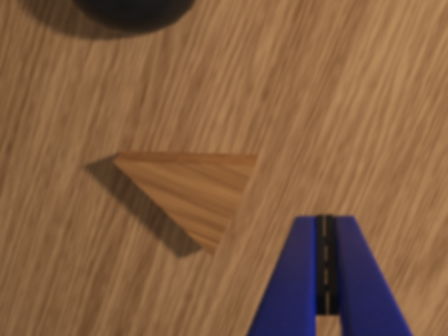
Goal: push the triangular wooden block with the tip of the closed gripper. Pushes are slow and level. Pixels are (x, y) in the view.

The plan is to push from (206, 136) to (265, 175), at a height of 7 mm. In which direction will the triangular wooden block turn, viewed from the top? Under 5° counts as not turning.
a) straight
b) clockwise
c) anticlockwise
b

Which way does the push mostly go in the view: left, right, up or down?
right
